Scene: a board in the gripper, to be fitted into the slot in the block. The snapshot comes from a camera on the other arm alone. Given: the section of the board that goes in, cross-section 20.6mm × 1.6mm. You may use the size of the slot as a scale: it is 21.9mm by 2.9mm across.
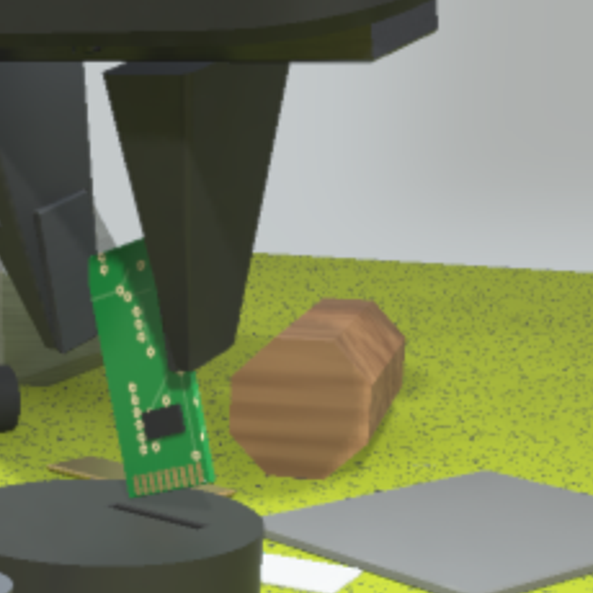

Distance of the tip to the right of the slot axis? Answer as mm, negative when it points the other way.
2.9
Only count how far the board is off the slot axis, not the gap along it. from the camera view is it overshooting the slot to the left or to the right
to the right
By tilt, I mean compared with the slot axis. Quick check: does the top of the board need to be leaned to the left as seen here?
No.
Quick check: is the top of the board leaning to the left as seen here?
Yes.
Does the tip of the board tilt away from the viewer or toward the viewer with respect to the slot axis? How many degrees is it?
Toward, 14 degrees
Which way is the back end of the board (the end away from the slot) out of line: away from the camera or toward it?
Away from the camera
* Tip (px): (171, 490)
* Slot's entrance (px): (155, 515)
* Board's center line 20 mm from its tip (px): (151, 383)
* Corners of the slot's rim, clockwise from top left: (105, 505), (115, 503), (207, 525), (196, 528)
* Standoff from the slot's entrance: 4.3 mm
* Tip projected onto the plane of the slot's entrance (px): (170, 513)
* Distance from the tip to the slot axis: 3.4 mm
